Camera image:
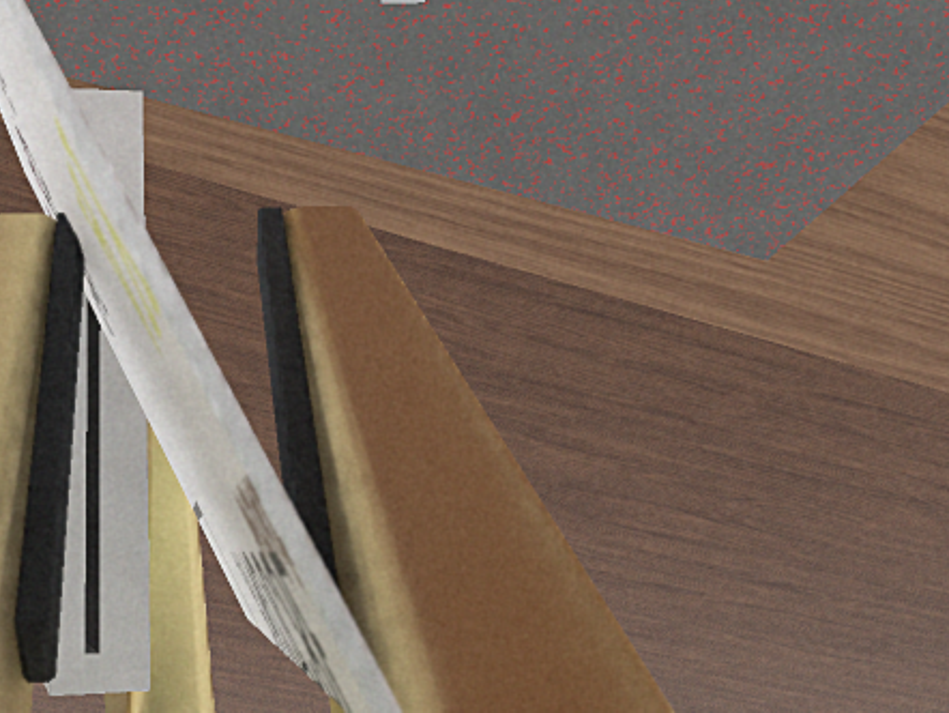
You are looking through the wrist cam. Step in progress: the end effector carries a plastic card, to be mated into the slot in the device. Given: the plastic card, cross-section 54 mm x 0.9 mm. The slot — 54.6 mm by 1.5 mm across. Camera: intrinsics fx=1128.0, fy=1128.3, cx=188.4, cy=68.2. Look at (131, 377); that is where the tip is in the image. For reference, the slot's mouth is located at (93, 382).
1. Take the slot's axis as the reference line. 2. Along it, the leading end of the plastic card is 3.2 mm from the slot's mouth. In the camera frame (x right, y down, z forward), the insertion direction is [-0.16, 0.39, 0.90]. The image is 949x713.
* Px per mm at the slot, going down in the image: 9.1
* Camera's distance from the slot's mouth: 13.3 cm
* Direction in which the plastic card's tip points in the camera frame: [-0.01, 0.39, 0.92]
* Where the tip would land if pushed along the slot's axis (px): (128, 381)
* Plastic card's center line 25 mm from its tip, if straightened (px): (164, 337)
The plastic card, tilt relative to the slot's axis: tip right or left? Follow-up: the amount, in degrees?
9° right
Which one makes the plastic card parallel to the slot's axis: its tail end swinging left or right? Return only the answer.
Right
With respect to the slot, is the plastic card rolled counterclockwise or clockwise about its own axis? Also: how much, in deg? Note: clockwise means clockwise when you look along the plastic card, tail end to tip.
26° counterclockwise
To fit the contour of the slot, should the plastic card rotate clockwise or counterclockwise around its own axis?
Clockwise
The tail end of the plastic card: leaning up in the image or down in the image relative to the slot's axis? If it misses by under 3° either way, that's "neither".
neither
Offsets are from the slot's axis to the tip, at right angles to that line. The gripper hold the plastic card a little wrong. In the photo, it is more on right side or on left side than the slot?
Right side
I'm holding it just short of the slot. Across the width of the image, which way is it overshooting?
To the right.
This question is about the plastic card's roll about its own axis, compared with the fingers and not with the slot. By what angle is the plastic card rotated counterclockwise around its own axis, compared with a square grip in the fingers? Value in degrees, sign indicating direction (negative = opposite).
26
